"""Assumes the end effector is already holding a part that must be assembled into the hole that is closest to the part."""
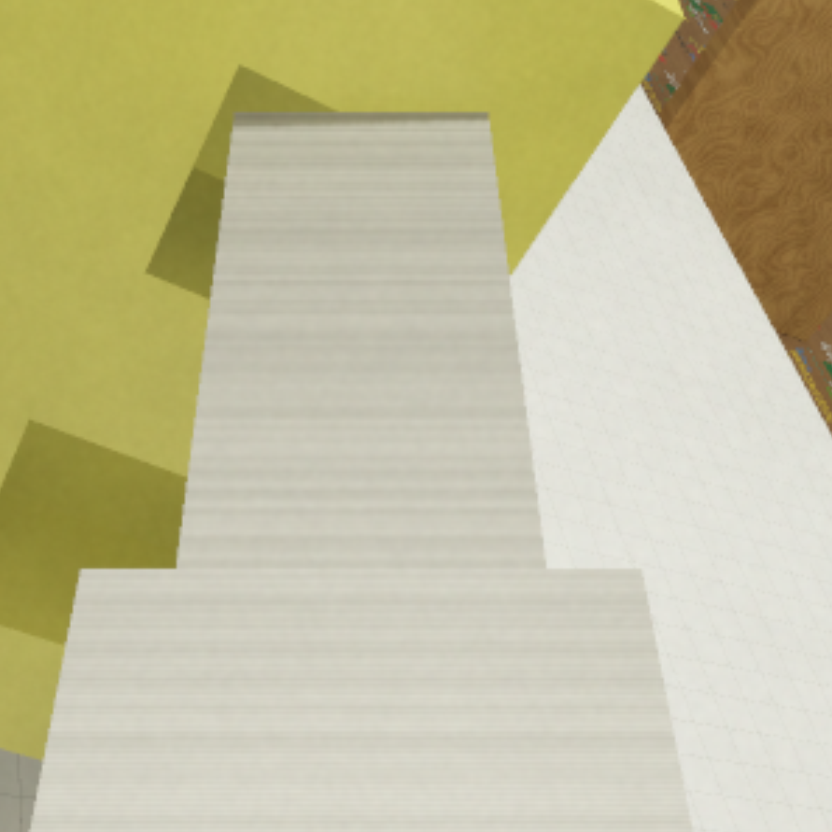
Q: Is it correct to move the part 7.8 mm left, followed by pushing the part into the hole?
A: No. Turn the part 27 deg clockwise, as seen from its back end. Then make that move, and slide it straight in.
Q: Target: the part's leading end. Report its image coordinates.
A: x=361, y=224
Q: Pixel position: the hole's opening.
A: x=304, y=225
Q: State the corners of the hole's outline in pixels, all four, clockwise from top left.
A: x=239, y=64, x=472, y=175, x=358, y=361, x=144, y=272
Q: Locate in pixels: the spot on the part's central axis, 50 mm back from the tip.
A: x=361, y=460
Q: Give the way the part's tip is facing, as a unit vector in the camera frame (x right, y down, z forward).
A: [0.00, -0.73, 0.69]
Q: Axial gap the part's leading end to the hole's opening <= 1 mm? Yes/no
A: yes
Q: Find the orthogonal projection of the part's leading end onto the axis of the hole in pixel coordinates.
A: x=304, y=226
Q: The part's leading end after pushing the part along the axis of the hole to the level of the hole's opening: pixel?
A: x=361, y=224
